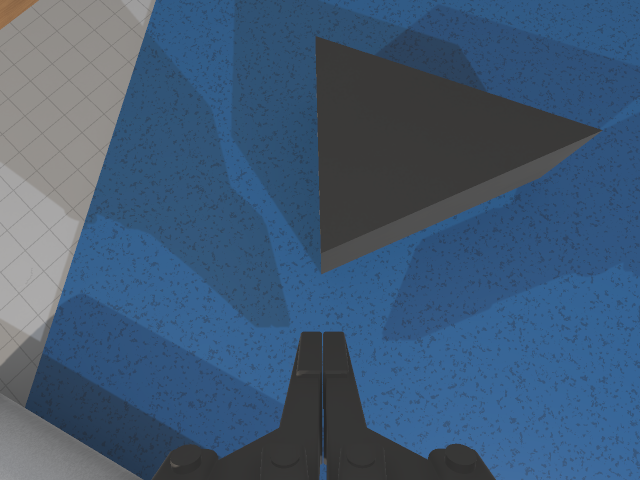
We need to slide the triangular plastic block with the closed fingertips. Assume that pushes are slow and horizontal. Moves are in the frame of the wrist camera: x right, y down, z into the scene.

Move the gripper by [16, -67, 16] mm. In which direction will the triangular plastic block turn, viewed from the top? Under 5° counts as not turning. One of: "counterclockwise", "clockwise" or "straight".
clockwise

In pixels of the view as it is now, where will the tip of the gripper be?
[373, 137]

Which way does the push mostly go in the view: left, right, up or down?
up

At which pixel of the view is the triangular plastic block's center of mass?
[401, 161]

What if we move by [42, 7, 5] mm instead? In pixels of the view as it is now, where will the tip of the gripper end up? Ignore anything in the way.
[473, 394]
